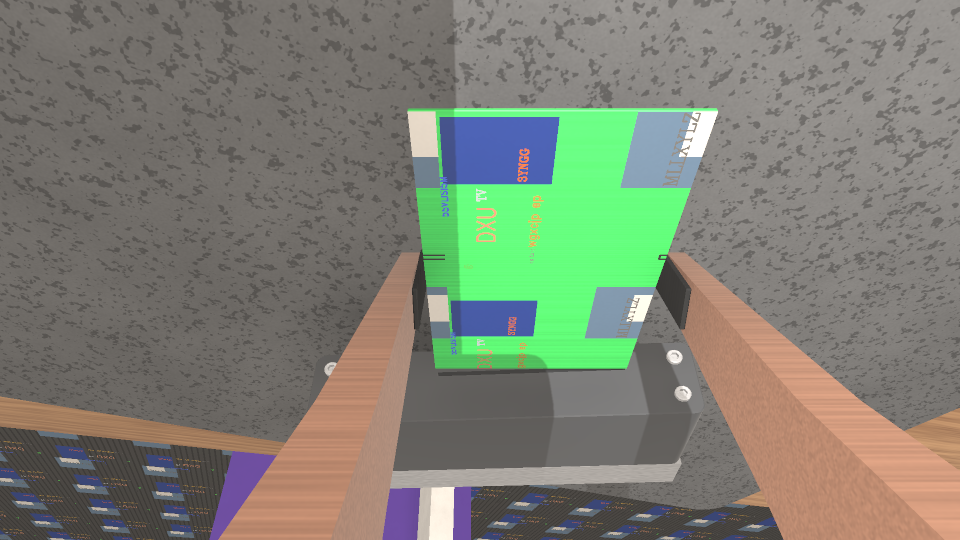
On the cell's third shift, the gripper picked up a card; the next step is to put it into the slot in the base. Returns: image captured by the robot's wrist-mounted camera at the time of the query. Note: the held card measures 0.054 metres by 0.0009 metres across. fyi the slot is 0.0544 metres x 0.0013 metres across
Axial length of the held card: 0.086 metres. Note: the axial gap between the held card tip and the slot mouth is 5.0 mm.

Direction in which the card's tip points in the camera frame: [0.00, 0.65, 0.76]
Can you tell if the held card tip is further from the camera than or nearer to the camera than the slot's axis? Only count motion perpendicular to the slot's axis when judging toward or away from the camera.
Nearer
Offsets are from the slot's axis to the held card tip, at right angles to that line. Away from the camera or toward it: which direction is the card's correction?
Away from the camera.
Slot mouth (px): (530, 371)
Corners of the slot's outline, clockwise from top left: (441, 372), (620, 366), (621, 369), (441, 376)
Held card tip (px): (530, 367)
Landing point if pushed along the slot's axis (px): (530, 376)
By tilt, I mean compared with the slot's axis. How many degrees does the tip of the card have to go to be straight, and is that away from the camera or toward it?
2°, away from the camera
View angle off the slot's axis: 29°
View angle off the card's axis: 31°
